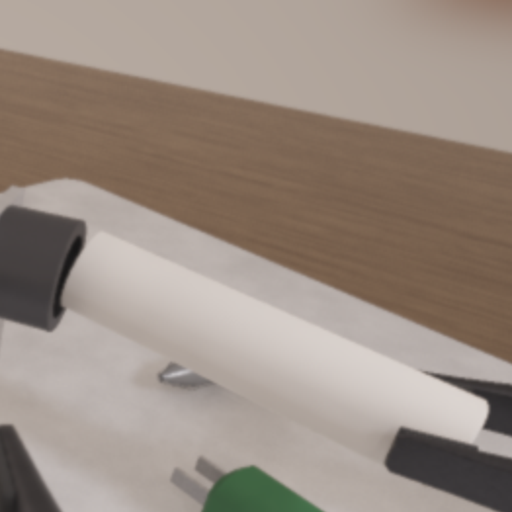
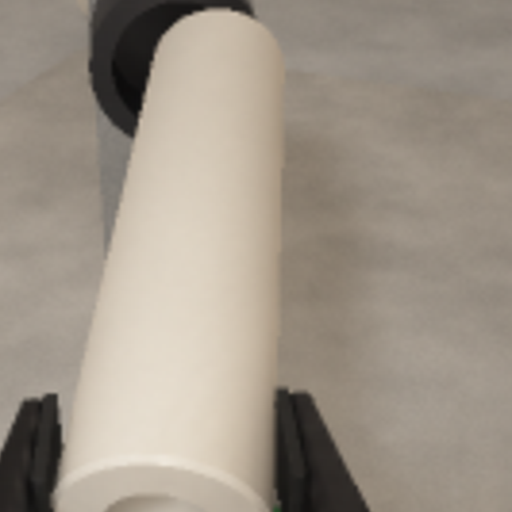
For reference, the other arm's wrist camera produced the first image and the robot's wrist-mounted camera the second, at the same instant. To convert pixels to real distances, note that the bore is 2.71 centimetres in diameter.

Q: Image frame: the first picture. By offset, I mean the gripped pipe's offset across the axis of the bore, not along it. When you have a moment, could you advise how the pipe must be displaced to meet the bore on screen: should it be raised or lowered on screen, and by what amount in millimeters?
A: Lowered, 3.4 mm
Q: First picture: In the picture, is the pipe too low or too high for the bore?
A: It's too high in the picture.
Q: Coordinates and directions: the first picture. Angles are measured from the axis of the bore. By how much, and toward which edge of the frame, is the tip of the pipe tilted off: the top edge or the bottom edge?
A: 11° toward the top edge
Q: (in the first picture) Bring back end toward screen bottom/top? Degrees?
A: Toward screen top, 11°
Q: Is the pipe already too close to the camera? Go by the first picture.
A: No
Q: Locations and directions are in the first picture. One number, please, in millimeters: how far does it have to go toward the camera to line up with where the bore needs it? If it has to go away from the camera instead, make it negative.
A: +7.0 mm
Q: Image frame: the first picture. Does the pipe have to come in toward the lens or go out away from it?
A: in
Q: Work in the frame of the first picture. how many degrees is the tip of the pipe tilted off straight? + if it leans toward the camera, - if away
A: -5°
